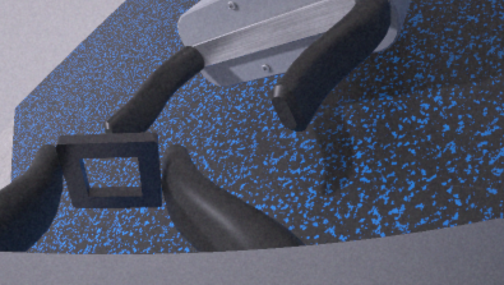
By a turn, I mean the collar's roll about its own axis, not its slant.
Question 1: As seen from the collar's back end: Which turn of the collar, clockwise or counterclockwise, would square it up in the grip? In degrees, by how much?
clockwise, 7°
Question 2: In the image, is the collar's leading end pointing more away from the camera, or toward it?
away
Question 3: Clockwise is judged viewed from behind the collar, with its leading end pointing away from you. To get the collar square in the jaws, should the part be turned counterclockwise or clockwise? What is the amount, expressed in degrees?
clockwise, 7°
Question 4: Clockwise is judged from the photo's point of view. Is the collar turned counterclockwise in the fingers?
yes
